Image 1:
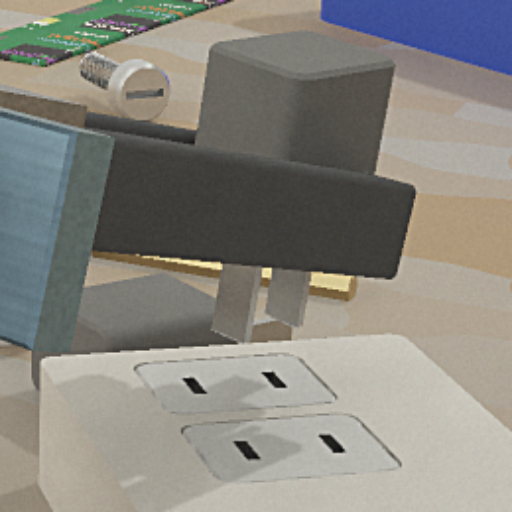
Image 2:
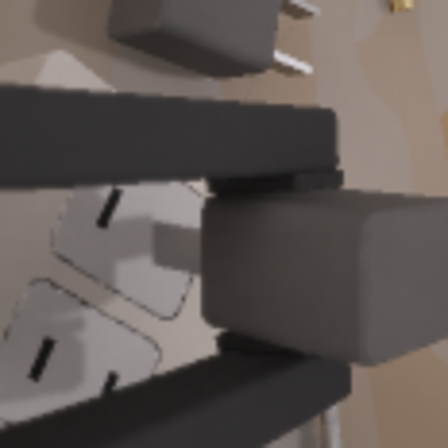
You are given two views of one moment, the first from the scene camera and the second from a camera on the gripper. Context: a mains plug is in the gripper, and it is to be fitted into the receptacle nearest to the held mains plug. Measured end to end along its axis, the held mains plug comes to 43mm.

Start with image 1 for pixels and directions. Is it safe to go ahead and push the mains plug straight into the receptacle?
No. Swing the mains plug's tail end 6 deg left, pivoting on its leading end. Twist it 33 deg clockwise, as seen from its tail end. Shift the mains plug 3 mm left and 1 mm closer to the camera. Then push it straight in.
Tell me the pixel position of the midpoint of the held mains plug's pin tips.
(257, 329)
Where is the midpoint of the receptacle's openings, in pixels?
(234, 382)
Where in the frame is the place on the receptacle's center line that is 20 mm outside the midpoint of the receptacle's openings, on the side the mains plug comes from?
(241, 256)
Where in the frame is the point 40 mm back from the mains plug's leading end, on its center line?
(301, 69)
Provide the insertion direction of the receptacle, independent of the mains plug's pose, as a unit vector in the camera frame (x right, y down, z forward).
[-0.04, 0.92, 0.39]
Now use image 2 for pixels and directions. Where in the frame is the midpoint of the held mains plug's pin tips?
(186, 238)
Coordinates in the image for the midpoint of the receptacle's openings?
(139, 228)
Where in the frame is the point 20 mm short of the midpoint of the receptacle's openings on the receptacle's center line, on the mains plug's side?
(222, 232)
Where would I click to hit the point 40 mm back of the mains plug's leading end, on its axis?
(407, 276)
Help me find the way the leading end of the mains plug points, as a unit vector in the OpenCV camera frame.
[-0.81, 0.01, 0.59]
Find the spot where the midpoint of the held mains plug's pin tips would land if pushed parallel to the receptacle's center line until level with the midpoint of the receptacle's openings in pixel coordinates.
(154, 236)
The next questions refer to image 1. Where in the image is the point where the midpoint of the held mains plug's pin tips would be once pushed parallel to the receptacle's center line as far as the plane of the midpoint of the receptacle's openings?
(254, 380)
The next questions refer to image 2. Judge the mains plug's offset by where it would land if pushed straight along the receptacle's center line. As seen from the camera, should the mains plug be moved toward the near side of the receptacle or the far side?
near
